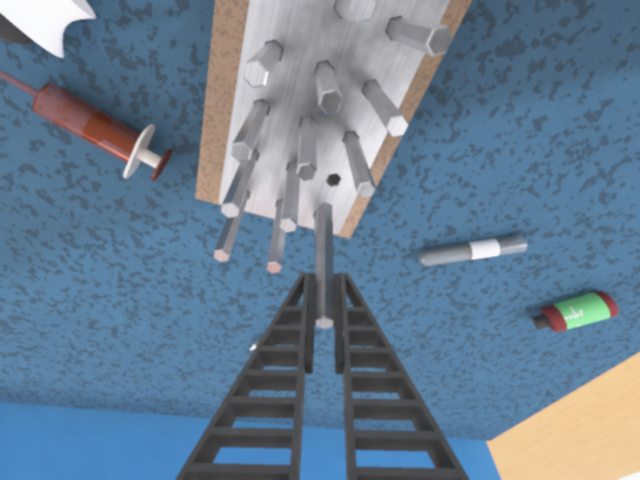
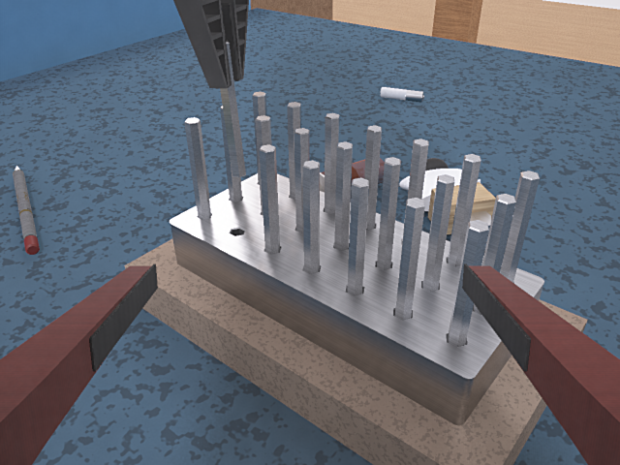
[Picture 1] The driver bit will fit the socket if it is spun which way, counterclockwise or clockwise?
clockwise
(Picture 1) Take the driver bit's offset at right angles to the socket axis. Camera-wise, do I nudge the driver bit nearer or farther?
farther
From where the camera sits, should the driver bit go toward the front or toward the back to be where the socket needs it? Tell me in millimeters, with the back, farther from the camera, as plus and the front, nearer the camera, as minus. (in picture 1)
+1 mm
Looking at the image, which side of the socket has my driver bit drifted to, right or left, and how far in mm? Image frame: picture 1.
Left, 6 mm
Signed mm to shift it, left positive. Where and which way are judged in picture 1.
-6 mm
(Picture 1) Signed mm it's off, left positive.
6 mm
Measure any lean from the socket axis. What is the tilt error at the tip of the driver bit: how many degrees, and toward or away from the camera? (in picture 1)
4° toward the camera
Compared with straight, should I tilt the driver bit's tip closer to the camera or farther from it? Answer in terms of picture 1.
Farther from the camera.
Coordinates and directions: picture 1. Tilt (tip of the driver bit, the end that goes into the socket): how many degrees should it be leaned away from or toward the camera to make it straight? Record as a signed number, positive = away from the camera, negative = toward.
4°
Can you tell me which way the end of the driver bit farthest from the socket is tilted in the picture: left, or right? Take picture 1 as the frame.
Left
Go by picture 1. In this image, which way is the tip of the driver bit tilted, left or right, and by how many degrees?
Right, 3 degrees
